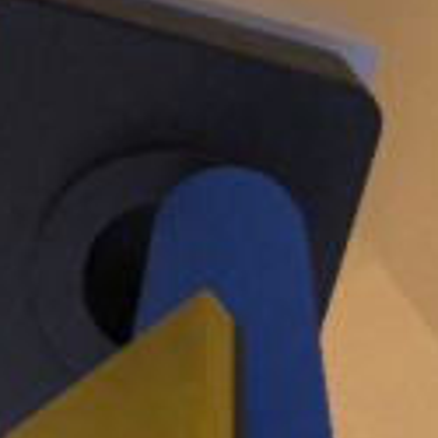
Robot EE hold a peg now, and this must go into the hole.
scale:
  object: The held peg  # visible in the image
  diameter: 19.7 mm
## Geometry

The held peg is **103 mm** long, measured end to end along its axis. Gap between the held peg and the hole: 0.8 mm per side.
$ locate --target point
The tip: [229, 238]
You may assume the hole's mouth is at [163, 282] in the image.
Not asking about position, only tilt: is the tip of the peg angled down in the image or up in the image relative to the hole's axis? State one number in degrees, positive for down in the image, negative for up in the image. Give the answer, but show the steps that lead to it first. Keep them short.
Tip at [229, 238]
30 mm back along its center line: [227, 304]
If it were straight, that would be at [239, 296]
The difference has a component of 7.3 px down in the image
At about 8.58 px/mm, that's 7.3 / 8.58 = 0.9 mm
Its back end leans asin(0.9 / 30) = 2° that way, so its tip points up in the image
So: -2
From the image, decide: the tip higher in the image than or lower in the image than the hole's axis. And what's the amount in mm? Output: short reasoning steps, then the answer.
Tip at [229, 238], hole at [163, 282]
Gap along the axis ≈ 1.9 mm
Pushed straight in, it lands at [228, 235]
Its miss has a component of 46.4 px up in the image
Scale that way ≈ 7.52 px/mm
Offset = 46.4 / 7.52 = 6.2 mm
So: 6.2 mm higher
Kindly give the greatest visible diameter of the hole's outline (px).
164
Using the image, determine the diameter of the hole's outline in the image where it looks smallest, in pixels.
158
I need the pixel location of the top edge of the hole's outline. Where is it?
[163, 202]
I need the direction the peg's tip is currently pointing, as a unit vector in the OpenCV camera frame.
[0.00, -0.28, 0.96]
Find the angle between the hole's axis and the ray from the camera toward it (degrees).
14
